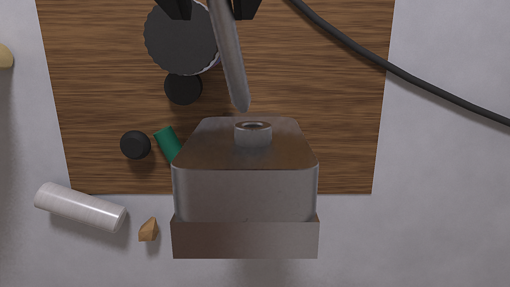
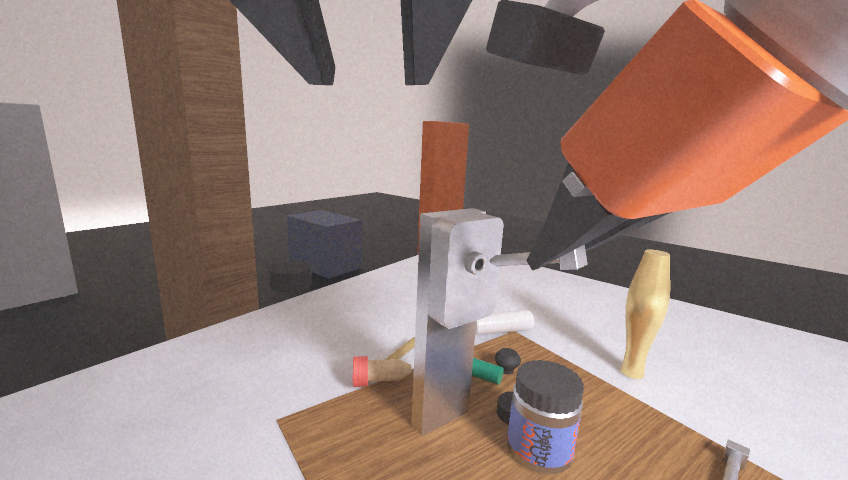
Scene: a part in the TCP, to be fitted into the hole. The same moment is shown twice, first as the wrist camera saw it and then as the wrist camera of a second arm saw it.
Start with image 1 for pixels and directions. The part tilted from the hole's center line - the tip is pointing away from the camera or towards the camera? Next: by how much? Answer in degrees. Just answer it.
away, 18°
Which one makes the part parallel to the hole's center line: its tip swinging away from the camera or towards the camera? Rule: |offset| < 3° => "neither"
towards
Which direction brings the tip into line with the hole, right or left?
right
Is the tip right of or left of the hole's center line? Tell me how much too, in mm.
left, 3 mm
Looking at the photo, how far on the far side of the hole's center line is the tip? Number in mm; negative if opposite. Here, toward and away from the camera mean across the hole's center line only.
-4
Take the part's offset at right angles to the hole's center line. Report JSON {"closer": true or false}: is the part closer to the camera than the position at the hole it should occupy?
{"closer": true}
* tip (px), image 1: (243, 110)
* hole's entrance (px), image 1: (252, 124)
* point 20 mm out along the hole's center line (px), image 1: (252, 71)
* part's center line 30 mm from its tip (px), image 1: (224, 28)
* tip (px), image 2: (491, 261)
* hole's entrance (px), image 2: (479, 264)
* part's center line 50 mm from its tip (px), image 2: (565, 256)
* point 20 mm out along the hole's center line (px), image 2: (502, 274)
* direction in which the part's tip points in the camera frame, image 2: [-0.70, 0.09, 0.71]
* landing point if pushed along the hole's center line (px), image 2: (484, 258)
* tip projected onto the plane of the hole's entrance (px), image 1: (243, 127)
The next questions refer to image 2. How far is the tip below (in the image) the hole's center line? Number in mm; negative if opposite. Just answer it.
-5
